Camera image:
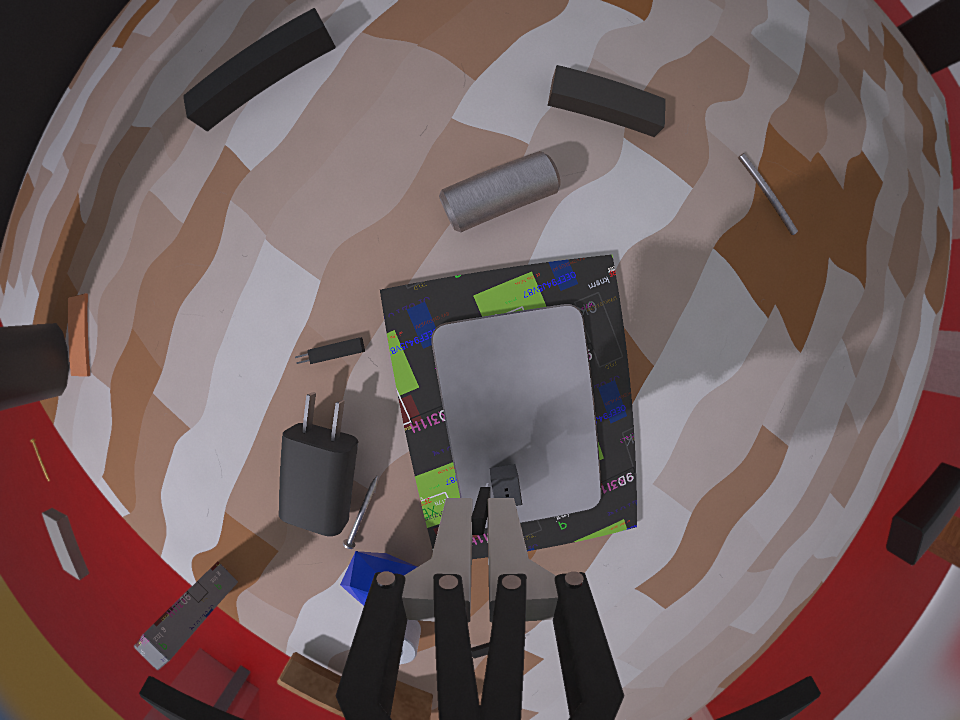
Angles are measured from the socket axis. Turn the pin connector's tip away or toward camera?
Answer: toward
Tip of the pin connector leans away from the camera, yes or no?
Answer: Yes
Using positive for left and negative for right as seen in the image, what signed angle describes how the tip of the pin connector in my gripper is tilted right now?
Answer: -7°
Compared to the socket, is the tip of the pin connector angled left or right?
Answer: Right.
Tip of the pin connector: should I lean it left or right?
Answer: Left.
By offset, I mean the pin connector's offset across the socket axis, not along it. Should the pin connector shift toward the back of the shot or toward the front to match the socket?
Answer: Toward the back
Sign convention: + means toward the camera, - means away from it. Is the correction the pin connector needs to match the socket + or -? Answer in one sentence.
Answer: The correction is -.
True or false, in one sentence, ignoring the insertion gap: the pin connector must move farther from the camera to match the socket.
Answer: True, it must move farther from the camera.
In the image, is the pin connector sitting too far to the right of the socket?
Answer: No
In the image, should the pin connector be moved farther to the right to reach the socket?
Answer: Yes
